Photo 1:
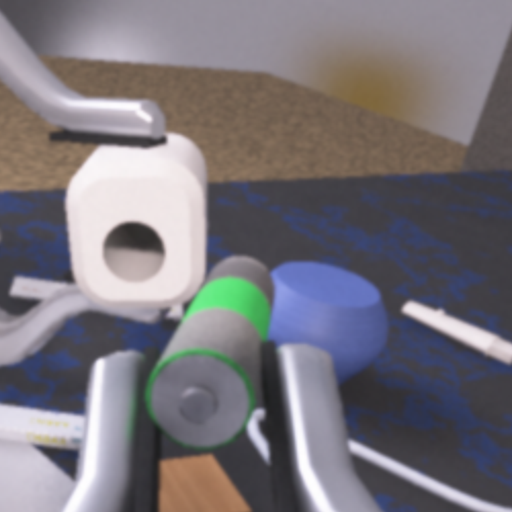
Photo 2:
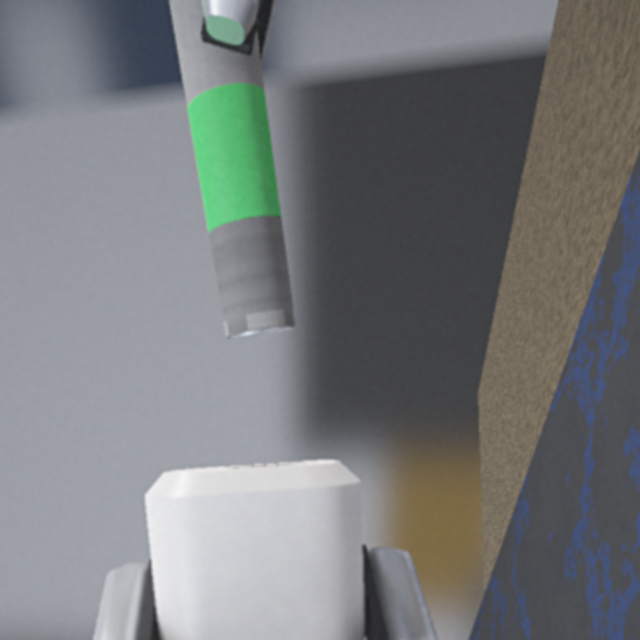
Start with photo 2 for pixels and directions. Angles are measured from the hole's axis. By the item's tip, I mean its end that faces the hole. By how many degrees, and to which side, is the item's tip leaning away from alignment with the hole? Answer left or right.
6 degrees, right
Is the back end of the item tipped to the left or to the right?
left
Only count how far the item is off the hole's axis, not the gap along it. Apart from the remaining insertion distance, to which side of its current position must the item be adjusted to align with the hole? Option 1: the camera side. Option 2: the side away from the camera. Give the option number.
1
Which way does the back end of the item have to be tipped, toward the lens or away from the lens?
Away from the lens
